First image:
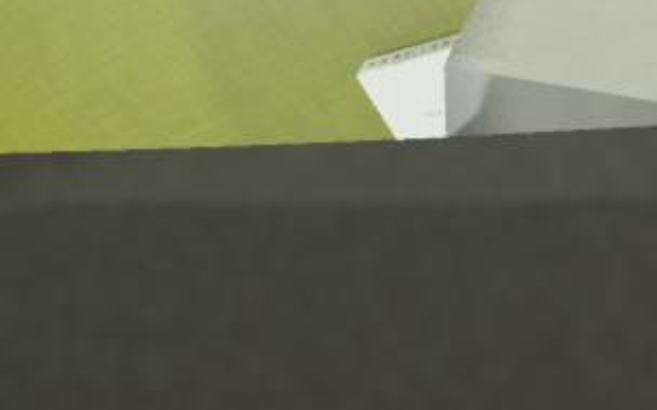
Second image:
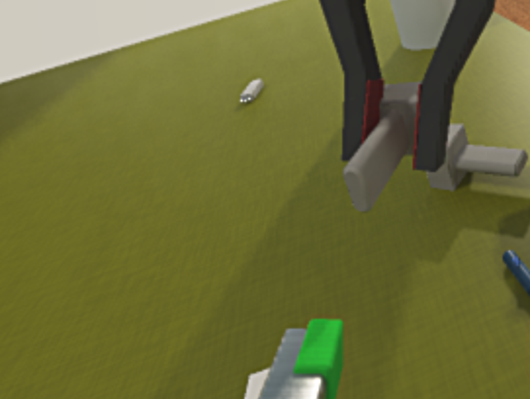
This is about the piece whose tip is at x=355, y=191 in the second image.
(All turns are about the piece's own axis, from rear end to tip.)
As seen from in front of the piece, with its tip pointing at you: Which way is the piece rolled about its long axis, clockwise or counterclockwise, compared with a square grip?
Counterclockwise

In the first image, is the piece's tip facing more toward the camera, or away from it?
Away

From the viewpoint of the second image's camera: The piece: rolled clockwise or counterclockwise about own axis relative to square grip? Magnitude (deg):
Counterclockwise, 13.0°
